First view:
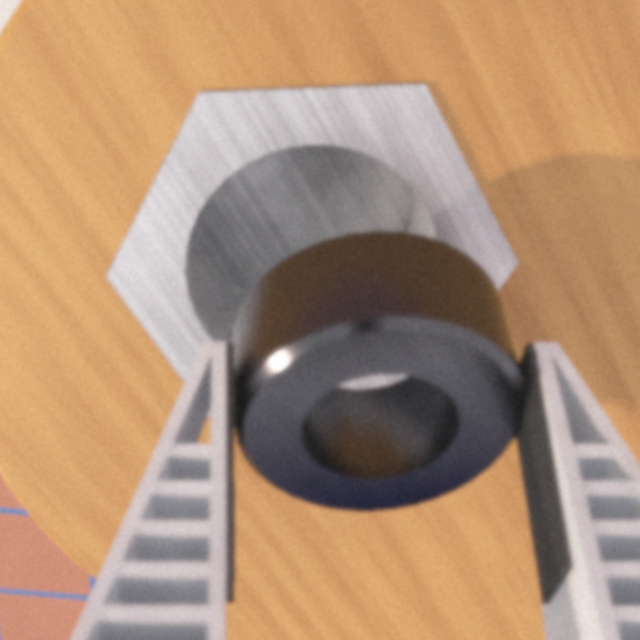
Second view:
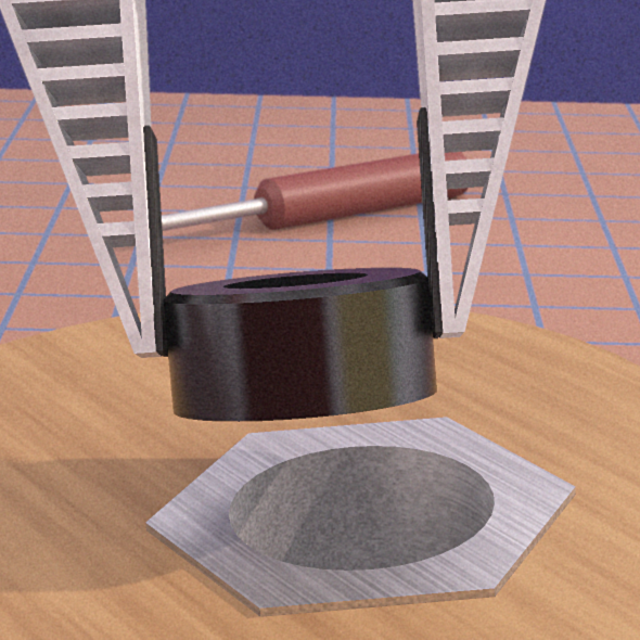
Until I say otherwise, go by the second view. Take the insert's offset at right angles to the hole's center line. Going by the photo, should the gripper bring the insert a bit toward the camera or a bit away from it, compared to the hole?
A bit toward the camera, 3 mm.
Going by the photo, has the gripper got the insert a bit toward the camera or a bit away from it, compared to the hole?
A bit away from the camera, 3 mm.
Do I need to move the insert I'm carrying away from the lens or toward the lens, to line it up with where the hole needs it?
I need to move it toward the lens.
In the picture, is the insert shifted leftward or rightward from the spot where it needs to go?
It's shifted leftward.
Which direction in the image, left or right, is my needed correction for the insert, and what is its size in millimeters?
Right, 6 mm
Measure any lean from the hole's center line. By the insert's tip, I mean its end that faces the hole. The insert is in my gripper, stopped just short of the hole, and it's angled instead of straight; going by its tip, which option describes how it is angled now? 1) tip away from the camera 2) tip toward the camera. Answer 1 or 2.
2
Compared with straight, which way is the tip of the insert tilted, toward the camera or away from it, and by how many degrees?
Toward the camera, 17.1°
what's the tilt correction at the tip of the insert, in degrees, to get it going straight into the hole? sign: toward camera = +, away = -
-17.1°
